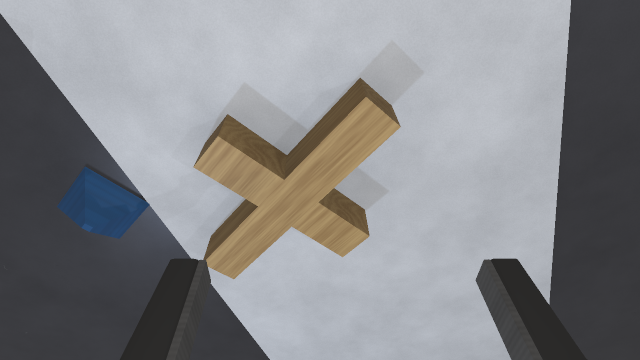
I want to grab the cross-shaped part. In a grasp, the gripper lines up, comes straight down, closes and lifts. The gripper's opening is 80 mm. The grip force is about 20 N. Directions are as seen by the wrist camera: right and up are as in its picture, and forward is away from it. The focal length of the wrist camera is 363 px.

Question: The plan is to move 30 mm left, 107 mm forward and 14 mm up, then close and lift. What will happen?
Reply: The fingers miss it, and close on air.

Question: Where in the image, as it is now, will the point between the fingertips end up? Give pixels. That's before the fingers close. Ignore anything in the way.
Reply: (281, 201)

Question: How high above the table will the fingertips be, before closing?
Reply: 29 mm

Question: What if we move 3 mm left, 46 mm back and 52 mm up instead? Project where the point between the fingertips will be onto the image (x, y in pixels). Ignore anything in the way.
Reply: (344, 30)

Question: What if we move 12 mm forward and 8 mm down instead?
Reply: (342, 284)

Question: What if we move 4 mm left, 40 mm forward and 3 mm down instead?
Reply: (327, 251)

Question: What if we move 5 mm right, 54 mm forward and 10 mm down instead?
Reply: (348, 262)
